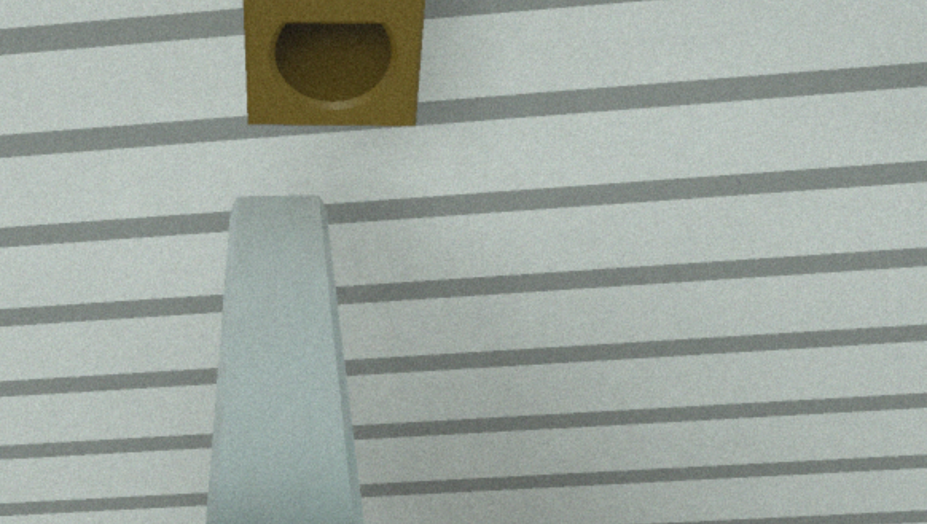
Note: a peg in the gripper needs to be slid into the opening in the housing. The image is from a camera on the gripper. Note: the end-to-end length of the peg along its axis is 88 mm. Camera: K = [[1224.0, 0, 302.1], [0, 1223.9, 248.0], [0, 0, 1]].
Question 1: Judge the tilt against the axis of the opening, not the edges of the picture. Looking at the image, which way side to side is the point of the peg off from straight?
Left
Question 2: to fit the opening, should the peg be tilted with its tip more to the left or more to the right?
right
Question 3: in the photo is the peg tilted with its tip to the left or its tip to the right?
left
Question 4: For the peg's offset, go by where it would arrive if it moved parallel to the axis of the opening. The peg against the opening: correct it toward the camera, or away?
toward the camera
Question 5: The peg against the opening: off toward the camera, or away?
away
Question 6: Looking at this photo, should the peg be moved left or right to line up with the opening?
It should be moved right.
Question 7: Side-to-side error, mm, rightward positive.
-5 mm
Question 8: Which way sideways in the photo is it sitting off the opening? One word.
left
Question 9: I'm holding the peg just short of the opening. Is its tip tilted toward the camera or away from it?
Away from the camera.
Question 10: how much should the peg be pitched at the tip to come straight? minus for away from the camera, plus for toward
+19°
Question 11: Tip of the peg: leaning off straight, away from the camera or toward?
Away
